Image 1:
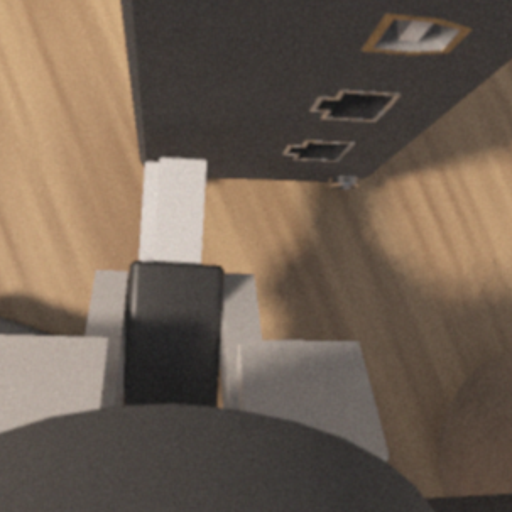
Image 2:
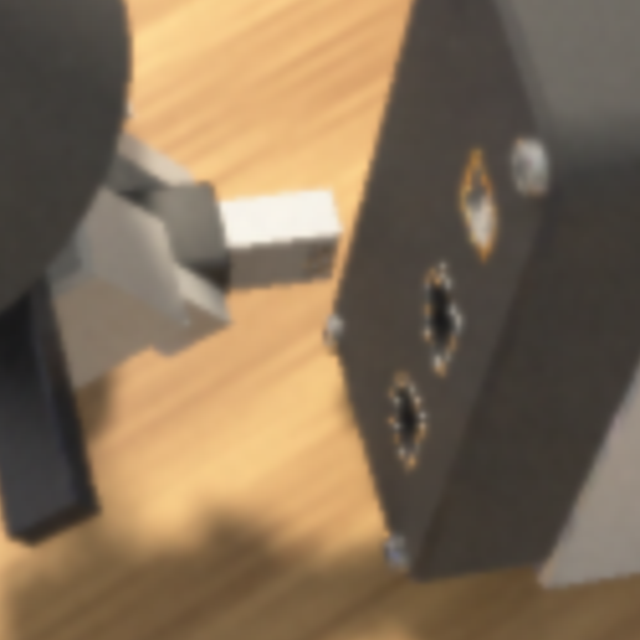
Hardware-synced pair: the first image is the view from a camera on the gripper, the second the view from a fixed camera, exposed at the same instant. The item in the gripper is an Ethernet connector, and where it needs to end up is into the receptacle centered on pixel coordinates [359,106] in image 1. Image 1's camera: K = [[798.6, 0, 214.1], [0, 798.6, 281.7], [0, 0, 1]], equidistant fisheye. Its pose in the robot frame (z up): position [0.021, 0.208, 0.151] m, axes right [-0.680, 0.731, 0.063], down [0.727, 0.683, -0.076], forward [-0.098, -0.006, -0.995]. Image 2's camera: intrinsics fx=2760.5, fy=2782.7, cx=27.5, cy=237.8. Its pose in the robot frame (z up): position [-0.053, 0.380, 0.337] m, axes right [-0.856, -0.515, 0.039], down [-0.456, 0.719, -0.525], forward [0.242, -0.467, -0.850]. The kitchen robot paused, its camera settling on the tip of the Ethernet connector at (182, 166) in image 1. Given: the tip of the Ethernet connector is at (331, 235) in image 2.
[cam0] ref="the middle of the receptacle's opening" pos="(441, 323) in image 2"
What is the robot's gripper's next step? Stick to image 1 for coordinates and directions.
Tilt the Ethernet connector's rear end 2° right, pivoting on its leading end. Shift the Ethernet connector 25.0 mm right and 12.4 mm towards the camera. Then push it straight in.
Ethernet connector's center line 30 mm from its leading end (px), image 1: (171, 368)
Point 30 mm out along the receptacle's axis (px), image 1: (361, 330)
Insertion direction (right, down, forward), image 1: [0.02, -1.00, 0.08]
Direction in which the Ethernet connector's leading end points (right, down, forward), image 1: [0.05, -1.00, 0.07]
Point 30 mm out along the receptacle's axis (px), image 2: (200, 360)
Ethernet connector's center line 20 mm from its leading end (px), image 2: (180, 253)
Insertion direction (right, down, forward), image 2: [0.98, -0.14, 0.13]
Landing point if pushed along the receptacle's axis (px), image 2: (374, 228)
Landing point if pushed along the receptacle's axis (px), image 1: (183, 129)
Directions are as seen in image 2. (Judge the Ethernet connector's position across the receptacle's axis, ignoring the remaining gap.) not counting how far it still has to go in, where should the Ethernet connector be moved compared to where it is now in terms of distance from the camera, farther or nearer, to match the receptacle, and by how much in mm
nearer, 24.8 mm
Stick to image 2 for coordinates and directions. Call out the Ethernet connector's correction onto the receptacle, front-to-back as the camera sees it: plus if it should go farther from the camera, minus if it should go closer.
-24.8 mm
